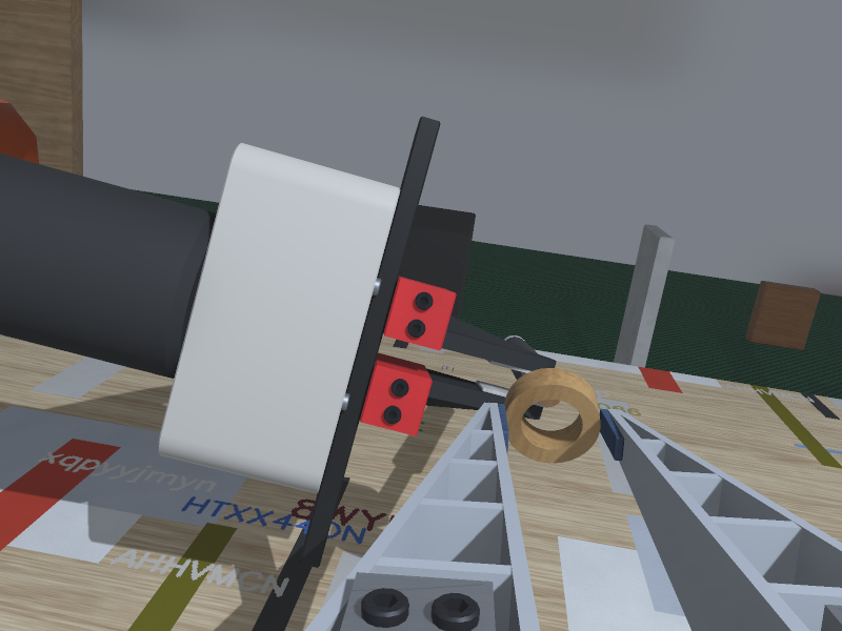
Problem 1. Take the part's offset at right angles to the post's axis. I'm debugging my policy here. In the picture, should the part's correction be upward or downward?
Upward
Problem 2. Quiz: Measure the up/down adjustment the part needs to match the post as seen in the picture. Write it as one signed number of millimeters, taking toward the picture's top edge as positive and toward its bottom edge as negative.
+2.1 mm
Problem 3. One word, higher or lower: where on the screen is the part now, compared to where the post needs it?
lower
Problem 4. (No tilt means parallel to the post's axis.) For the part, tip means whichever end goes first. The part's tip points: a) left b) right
b
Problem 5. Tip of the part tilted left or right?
Right
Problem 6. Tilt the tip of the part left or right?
Left
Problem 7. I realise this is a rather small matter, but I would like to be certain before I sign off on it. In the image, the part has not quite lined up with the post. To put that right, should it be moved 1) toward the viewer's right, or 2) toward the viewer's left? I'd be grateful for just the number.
1
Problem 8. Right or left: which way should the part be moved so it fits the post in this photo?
right
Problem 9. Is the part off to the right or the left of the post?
It's off to the left.
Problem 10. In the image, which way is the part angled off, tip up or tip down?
Tip up
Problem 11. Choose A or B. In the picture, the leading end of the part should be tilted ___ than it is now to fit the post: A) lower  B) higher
A
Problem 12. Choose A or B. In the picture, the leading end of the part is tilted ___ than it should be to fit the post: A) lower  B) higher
B
